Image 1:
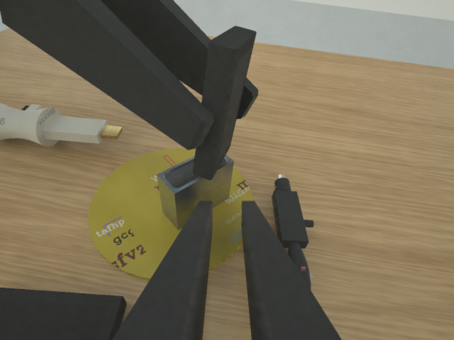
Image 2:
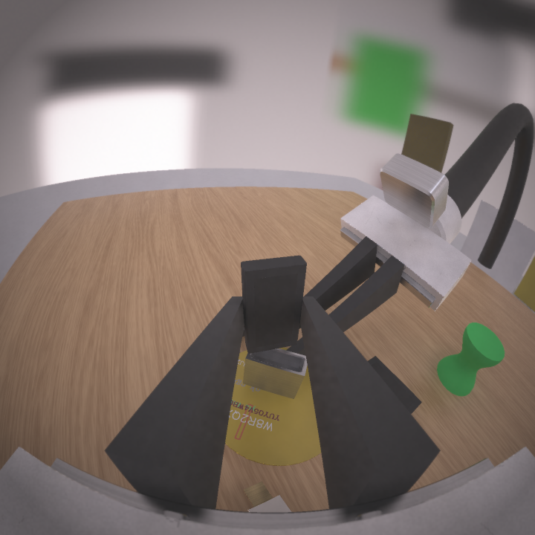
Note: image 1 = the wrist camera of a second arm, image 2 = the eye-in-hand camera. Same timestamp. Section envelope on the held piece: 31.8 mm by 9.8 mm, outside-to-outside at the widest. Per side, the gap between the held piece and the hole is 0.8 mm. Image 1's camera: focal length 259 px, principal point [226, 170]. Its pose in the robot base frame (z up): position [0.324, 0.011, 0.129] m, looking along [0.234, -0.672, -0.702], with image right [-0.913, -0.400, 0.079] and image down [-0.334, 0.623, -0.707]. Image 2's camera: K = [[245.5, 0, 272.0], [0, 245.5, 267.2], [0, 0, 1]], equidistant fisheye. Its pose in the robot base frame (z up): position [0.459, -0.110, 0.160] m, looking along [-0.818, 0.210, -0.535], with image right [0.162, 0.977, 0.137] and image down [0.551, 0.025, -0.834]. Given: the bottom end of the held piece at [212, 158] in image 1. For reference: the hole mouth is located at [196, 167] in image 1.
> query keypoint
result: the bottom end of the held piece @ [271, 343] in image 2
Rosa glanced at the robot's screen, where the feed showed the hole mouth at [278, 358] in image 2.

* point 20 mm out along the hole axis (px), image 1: [196, 136]
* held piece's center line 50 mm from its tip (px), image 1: [231, 58]
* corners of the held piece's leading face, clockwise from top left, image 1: [214, 140], [230, 145], [211, 181], [191, 174]
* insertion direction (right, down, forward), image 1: [-0.08, 0.71, 0.70]
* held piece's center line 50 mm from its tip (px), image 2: [273, 276]
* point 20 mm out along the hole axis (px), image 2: [283, 337]
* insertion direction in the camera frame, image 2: [-0.14, 0.83, 0.53]
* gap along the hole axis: 0.0059 m
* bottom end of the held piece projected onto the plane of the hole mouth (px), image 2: [270, 349]
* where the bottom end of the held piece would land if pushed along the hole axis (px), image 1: [212, 167]

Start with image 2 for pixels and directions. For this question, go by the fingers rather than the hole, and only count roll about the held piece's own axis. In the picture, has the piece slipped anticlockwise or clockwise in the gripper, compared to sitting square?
anticlockwise

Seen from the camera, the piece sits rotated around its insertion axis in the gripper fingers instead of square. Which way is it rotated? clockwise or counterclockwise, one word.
counterclockwise

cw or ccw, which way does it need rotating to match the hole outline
cw

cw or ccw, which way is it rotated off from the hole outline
ccw

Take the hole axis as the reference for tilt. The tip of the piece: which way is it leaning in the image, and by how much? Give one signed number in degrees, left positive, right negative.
-6.8°

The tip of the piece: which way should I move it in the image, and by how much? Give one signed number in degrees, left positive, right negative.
6.8°

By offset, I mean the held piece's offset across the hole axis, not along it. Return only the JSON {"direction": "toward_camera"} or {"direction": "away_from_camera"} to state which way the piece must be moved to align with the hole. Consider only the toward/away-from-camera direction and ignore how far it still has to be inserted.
{"direction": "toward_camera"}

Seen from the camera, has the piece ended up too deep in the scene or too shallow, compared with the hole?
Too deep

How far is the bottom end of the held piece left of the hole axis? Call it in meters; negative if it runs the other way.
+0.0061

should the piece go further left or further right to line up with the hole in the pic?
further right

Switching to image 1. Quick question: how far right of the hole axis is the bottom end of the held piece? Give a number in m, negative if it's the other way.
+0.0081

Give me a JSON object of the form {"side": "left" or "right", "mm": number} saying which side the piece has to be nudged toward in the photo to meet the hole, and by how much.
{"side": "left", "mm": 8.1}
